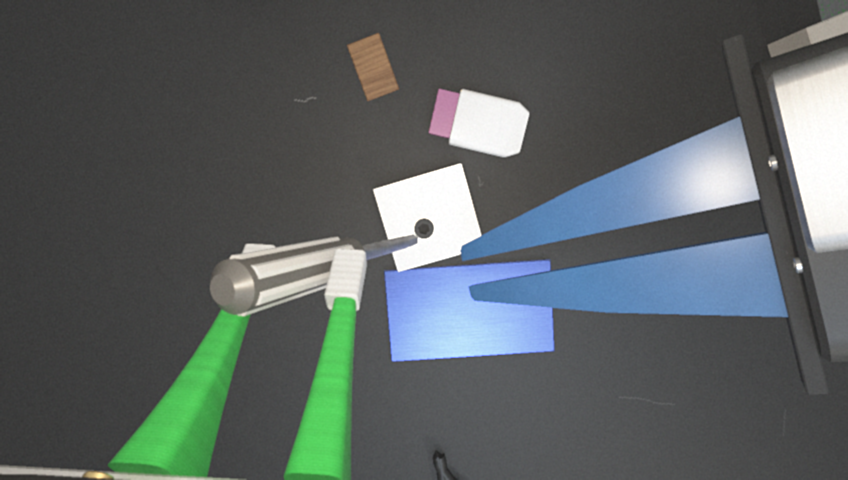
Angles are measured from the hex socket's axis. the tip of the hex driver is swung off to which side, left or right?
right
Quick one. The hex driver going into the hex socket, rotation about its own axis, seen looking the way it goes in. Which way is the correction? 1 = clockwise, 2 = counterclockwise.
2
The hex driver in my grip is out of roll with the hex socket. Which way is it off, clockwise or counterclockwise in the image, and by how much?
Clockwise, by 19°.
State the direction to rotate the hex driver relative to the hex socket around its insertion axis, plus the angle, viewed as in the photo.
counterclockwise, 19°
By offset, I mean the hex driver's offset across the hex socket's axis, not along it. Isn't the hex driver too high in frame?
No
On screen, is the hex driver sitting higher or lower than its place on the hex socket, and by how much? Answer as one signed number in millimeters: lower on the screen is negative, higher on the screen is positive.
-2 mm
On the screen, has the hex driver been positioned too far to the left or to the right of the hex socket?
It has been positioned too far to the left.
